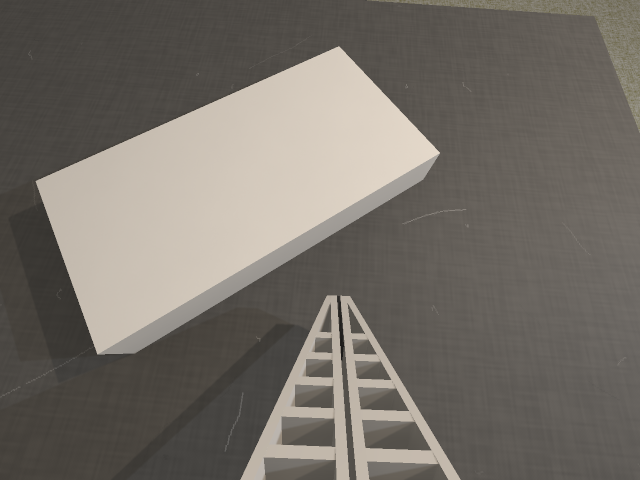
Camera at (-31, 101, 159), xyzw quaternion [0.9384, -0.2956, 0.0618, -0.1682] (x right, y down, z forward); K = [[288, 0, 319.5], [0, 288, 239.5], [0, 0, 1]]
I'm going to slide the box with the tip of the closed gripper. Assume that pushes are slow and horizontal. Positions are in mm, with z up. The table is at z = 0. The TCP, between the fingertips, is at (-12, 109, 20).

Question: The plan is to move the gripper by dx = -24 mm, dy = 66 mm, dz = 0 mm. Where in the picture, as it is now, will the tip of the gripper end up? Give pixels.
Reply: (226, 228)

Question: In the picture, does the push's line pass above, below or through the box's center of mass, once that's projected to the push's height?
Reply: Below it

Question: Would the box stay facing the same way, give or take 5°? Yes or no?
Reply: No
